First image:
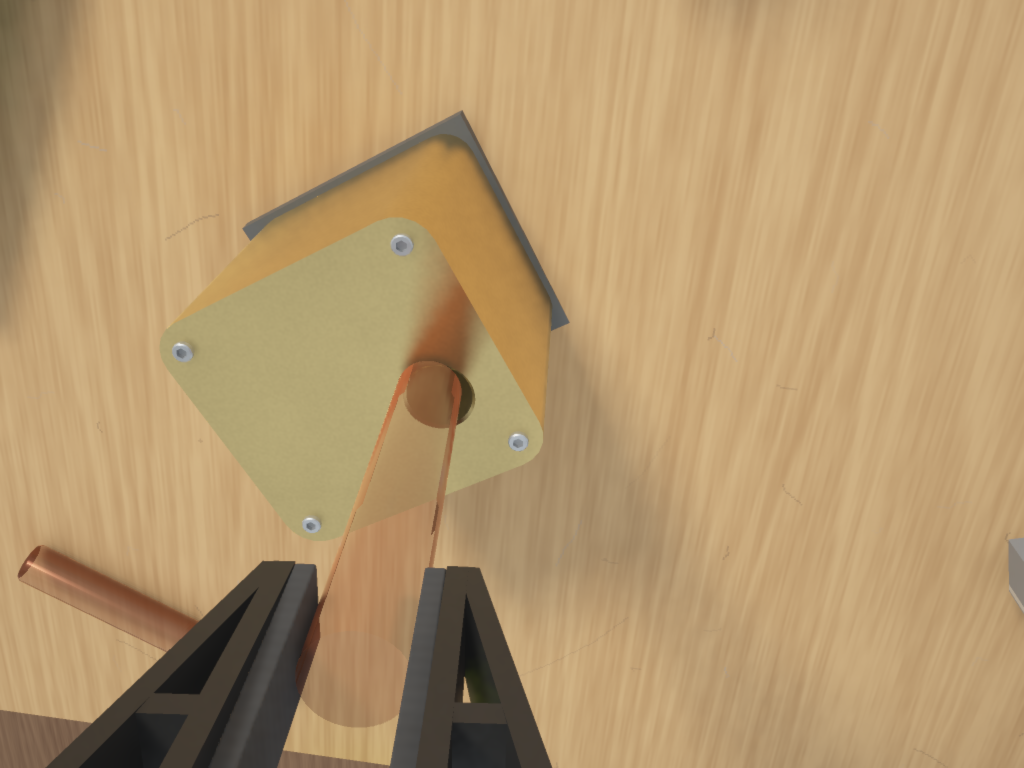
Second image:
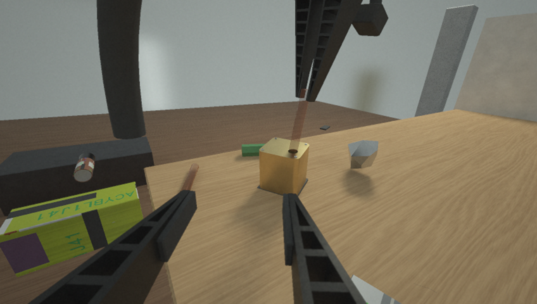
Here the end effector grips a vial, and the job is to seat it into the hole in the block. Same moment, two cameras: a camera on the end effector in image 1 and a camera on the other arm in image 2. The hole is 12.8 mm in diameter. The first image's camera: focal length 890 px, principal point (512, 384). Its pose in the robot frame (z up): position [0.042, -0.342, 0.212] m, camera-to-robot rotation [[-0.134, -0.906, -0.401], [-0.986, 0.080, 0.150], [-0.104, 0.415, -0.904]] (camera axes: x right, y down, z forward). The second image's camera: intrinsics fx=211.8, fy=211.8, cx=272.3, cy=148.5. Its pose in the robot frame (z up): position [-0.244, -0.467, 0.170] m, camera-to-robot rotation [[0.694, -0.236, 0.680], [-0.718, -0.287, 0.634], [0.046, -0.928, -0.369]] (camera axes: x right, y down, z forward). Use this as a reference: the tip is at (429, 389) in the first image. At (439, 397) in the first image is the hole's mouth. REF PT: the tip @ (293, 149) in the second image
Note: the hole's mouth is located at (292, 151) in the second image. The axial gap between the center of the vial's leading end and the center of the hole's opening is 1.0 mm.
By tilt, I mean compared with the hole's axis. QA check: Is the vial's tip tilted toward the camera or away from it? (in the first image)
The tip is tilted 8° away from the camera.
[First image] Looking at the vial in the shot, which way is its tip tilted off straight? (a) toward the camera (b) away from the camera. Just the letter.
b
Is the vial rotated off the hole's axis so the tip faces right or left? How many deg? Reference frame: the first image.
1 deg left
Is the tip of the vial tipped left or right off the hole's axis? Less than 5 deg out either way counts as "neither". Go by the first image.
neither
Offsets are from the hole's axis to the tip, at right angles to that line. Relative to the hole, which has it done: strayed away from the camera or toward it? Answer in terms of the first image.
toward
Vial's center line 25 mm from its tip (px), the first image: (415, 445)
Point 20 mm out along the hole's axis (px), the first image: (422, 454)
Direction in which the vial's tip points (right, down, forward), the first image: [0.01, -0.36, 0.93]
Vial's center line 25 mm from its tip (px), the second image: (296, 133)
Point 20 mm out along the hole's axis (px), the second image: (293, 137)
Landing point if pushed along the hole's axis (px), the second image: (293, 150)
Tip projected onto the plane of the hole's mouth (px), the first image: (430, 386)
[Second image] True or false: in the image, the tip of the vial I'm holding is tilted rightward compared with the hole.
False
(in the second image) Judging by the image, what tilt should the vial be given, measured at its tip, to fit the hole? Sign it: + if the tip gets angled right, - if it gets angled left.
8°
